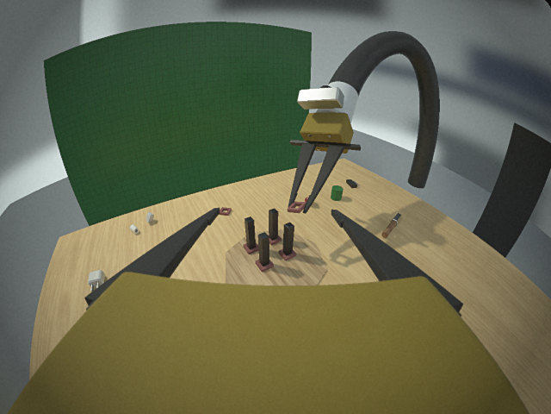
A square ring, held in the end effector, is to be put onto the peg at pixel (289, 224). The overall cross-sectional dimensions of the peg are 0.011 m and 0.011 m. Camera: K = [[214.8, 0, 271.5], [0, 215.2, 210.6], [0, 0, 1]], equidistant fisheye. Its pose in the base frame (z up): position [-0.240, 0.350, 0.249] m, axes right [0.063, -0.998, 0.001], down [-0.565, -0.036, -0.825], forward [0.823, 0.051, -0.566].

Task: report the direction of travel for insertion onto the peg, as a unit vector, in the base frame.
[0.00, 0.00, -1.00]

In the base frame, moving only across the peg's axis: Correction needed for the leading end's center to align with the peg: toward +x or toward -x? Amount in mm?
Can't tell exactly from this view: probably between 20.0 mm -x and 10.0 mm -x. I'd look again from closer, or from another side.

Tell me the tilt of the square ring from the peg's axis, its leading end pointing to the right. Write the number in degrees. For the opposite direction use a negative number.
20.6

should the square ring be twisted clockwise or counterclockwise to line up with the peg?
clockwise

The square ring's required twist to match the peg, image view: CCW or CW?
CW

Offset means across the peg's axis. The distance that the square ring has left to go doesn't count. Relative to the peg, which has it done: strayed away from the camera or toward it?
away

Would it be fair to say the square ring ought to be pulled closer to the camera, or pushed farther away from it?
pulled

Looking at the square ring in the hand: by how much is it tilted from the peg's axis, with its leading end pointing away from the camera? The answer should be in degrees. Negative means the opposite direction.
-4.1

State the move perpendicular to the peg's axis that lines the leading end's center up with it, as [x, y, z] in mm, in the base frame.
[-12.7, 10.8, 0.0]

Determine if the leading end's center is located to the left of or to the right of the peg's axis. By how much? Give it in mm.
10.0 mm right

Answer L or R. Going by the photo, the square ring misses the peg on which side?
R
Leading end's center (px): (297, 208)
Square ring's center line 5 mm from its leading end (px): (296, 205)
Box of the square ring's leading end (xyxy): [287, 204, 307, 213]
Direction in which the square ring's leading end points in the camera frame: [0.34, 0.83, 0.44]
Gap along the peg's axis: 18.8 mm
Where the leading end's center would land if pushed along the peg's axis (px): (296, 219)
